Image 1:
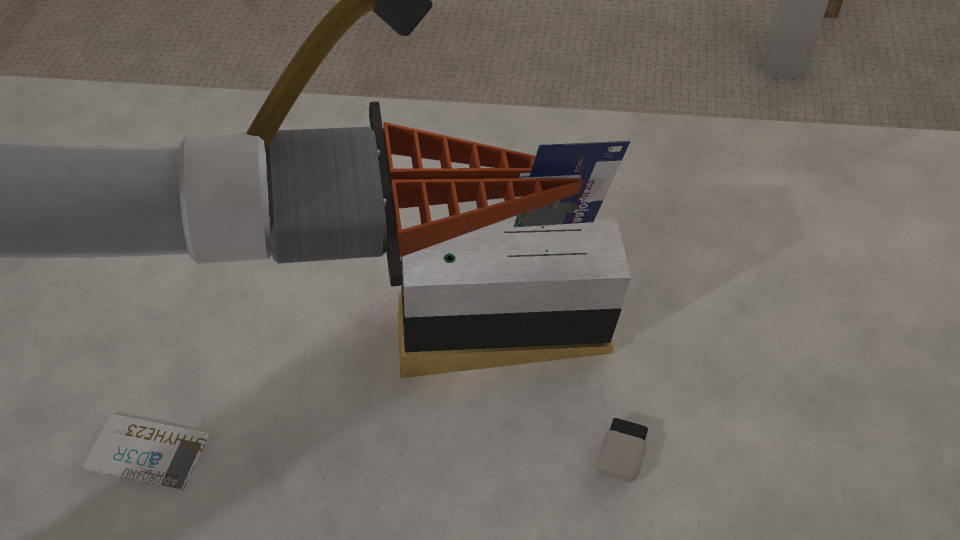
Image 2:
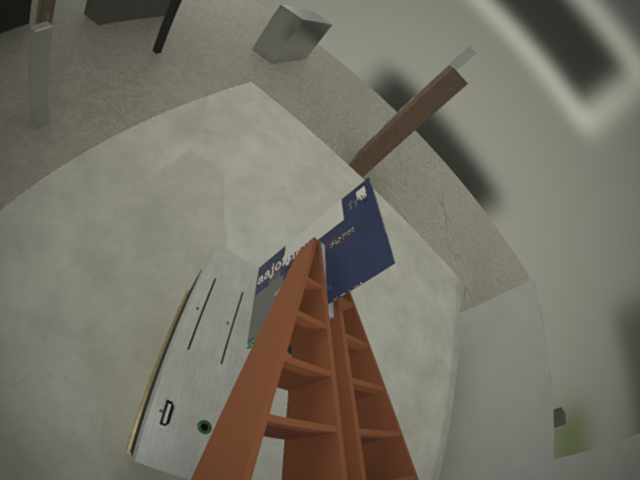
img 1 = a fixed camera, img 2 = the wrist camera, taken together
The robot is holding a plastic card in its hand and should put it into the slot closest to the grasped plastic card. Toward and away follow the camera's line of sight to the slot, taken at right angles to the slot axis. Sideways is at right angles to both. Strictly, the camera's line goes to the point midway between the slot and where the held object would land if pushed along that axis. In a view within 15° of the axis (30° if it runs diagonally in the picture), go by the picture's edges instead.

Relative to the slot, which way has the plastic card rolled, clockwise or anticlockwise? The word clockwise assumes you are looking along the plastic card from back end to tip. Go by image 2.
Anticlockwise
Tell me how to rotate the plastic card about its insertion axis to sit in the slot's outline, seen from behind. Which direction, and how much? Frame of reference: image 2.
Clockwise, 4.7 degrees
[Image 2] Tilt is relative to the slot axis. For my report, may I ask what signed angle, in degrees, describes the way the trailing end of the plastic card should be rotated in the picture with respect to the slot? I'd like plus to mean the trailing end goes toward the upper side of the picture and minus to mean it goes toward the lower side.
+5.5°
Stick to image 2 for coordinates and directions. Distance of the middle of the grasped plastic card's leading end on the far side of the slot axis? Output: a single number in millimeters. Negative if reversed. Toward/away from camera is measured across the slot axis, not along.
0.2
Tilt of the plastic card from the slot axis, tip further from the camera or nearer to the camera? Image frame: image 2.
Nearer
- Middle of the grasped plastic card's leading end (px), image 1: (553,224)
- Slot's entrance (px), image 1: (547,254)
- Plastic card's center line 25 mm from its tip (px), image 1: (562,203)
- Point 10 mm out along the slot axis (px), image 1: (549,245)
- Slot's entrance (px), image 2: (232,325)
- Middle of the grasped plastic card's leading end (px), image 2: (253,304)
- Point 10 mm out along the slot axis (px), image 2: (238,319)
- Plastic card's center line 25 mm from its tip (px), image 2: (281,284)
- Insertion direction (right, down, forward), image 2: [-0.59, 0.57, 0.58]
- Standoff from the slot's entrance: 32.0 mm
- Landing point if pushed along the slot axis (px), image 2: (232,325)
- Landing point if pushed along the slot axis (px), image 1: (547,254)
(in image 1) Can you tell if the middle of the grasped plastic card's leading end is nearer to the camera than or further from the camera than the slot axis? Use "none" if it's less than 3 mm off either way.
none
